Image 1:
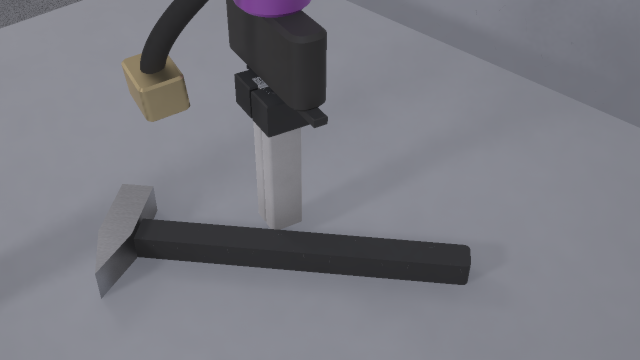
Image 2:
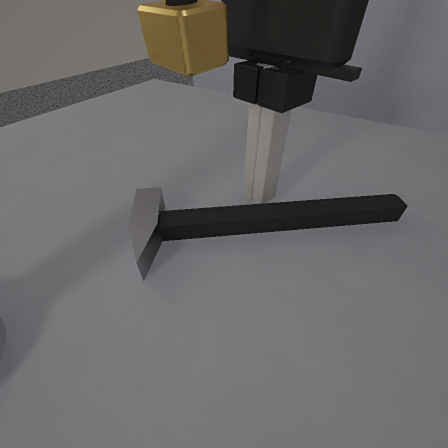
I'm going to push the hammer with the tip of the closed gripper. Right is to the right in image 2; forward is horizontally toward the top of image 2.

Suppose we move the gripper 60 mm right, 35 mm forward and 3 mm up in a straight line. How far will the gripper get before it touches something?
All the way
